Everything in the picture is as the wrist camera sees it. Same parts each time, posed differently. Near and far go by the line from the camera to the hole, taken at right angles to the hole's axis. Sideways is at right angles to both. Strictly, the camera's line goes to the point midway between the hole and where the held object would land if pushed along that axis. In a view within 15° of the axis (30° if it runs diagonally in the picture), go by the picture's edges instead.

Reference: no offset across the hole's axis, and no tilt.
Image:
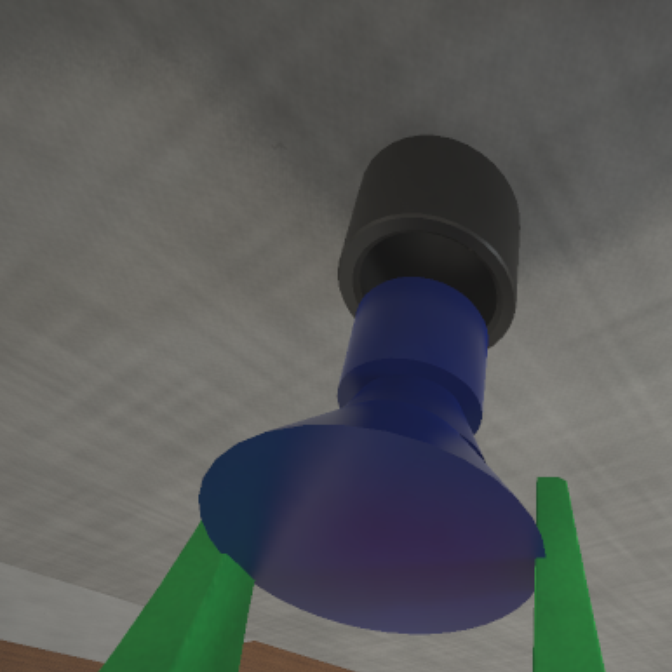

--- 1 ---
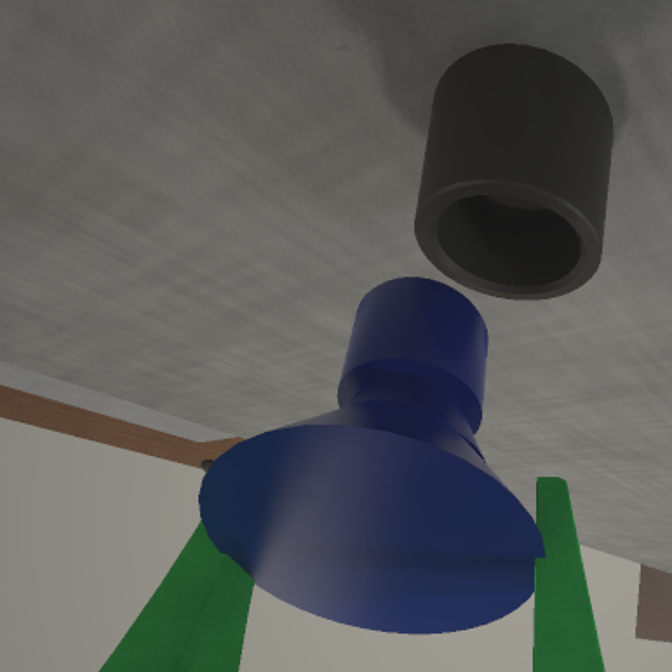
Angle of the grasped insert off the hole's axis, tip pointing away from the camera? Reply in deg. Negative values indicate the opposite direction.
21.0
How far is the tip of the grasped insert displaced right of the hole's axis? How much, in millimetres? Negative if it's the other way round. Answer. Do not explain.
-11.8
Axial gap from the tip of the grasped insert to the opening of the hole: 12.7 mm

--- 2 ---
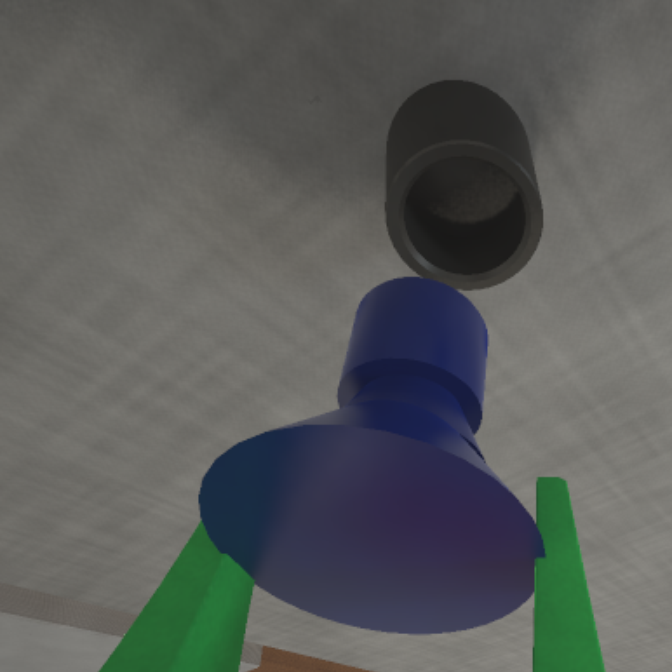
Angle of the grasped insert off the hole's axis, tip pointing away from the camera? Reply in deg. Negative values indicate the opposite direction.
-1.5
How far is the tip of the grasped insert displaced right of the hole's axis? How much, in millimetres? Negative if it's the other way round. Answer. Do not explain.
-8.6
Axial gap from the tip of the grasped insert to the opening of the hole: 28.9 mm

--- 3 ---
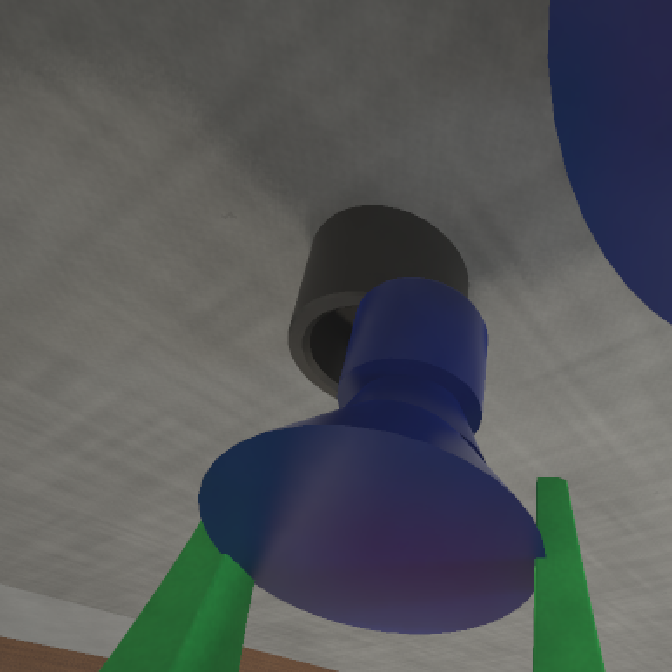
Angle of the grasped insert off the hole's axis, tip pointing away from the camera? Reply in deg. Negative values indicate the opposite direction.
1.3
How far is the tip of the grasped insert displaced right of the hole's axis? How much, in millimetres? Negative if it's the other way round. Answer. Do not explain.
6.8
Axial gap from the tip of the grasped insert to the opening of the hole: 1.0 mm

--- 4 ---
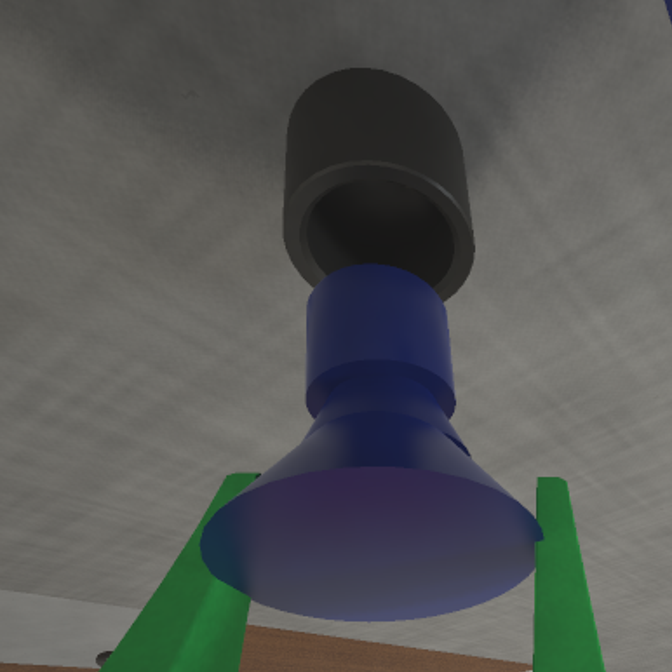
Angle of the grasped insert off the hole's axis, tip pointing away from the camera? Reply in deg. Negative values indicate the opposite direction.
-1.1
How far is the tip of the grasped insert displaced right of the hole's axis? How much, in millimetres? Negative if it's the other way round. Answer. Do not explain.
-1.1
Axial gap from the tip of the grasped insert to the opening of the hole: 11.4 mm

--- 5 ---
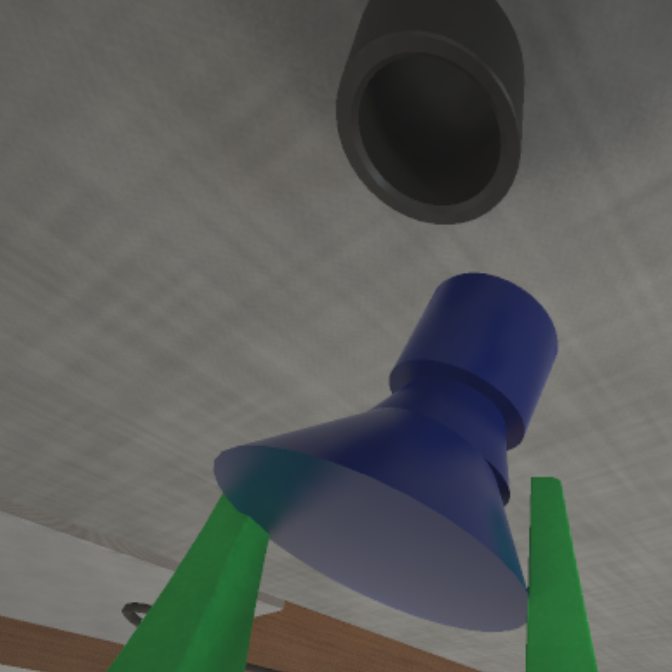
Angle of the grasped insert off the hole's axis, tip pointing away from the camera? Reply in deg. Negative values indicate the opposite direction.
-7.9
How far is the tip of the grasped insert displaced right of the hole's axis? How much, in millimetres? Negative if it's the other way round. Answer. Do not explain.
14.0
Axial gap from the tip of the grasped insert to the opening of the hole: 29.2 mm

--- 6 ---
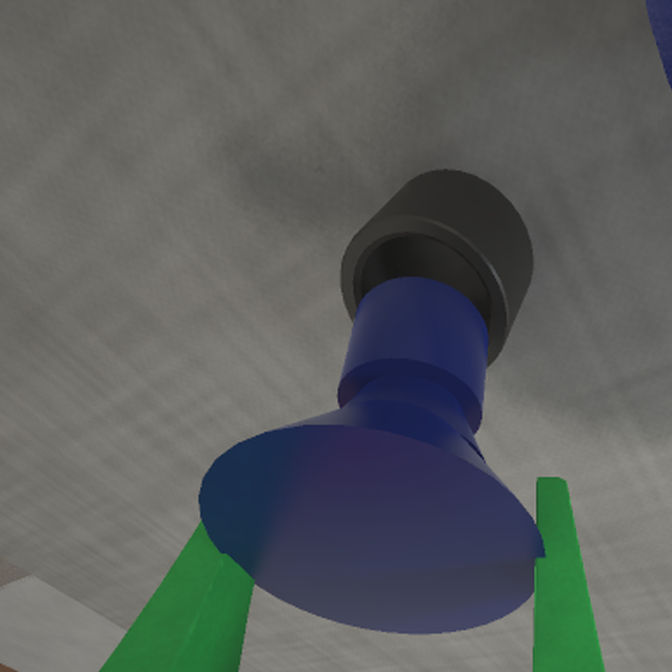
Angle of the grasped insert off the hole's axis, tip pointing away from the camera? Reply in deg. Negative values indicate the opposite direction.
-4.8
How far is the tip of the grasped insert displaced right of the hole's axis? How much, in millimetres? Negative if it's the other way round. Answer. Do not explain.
1.8
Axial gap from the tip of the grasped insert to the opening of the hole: 6.6 mm

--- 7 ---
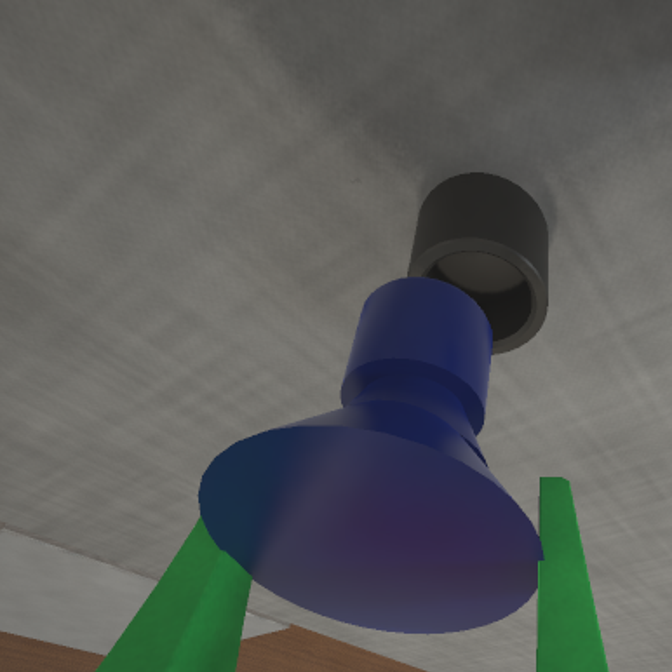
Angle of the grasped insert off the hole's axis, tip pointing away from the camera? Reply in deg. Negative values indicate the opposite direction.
-0.3
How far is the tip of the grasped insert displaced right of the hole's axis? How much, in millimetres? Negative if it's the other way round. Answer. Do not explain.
-8.2
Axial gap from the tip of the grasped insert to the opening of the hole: 25.9 mm
